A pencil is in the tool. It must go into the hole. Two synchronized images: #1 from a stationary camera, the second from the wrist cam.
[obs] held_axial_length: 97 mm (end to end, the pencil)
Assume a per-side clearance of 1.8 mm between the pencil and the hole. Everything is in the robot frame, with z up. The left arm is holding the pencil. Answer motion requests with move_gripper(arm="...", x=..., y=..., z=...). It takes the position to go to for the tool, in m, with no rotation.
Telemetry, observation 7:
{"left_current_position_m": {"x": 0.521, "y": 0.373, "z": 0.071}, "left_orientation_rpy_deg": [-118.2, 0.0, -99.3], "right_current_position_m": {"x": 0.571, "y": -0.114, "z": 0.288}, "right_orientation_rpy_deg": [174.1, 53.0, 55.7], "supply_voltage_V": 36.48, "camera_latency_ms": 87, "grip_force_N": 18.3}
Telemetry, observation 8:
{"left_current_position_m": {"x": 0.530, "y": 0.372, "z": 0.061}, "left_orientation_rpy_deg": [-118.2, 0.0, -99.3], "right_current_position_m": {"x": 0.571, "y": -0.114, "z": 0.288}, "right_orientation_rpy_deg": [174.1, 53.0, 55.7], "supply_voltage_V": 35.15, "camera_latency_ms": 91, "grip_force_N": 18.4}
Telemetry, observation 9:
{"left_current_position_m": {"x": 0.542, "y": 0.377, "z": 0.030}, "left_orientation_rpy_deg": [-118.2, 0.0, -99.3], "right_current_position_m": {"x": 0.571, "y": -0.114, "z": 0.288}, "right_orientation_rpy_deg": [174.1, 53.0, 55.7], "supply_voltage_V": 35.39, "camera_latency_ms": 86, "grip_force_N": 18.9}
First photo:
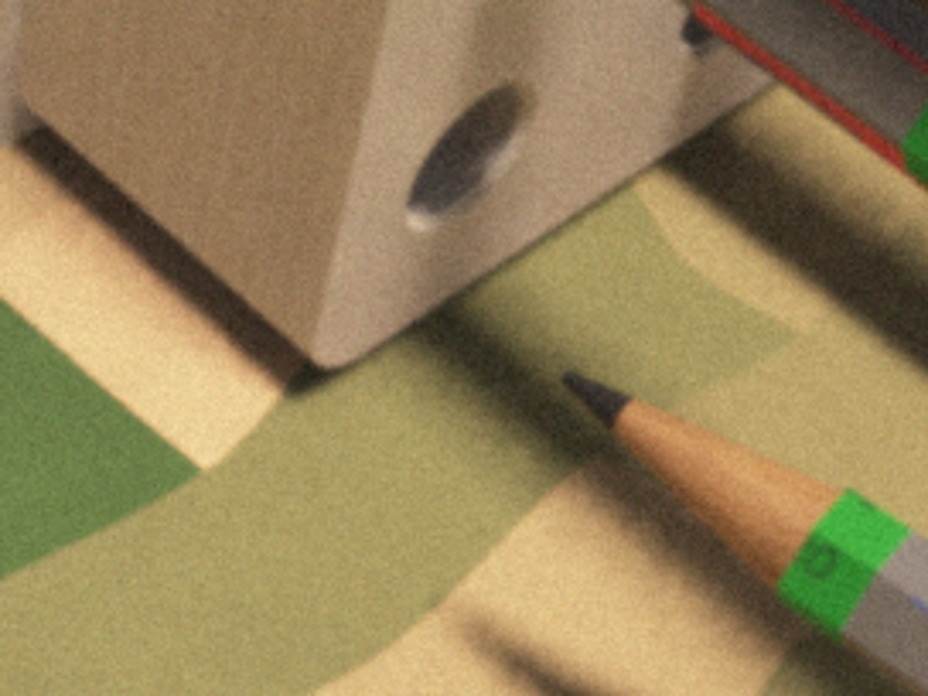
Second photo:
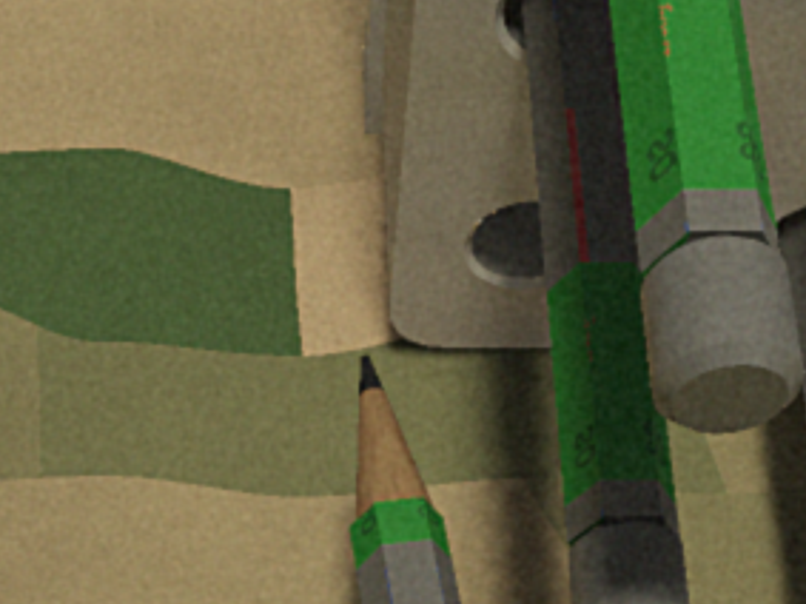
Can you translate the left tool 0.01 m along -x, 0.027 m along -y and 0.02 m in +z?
move_gripper(arm="left", x=0.532, y=0.350, z=0.050)
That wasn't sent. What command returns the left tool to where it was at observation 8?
move_gripper(arm="left", x=0.530, y=0.372, z=0.061)
